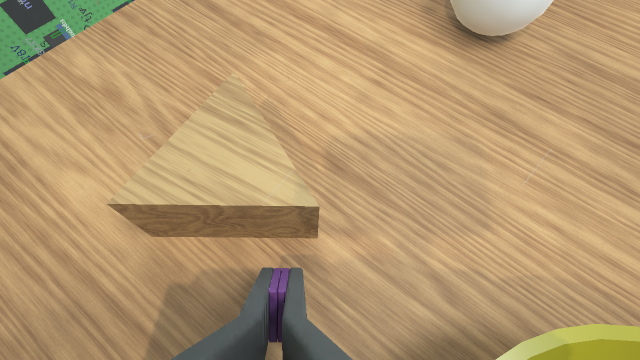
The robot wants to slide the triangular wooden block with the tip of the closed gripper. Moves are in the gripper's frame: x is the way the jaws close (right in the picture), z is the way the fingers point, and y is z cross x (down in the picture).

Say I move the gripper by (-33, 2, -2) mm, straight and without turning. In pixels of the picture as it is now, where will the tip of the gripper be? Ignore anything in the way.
(183, 300)

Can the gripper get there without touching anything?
Yes

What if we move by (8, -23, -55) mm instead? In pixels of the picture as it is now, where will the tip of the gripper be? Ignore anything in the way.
(299, 329)

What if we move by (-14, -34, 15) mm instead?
(245, 183)
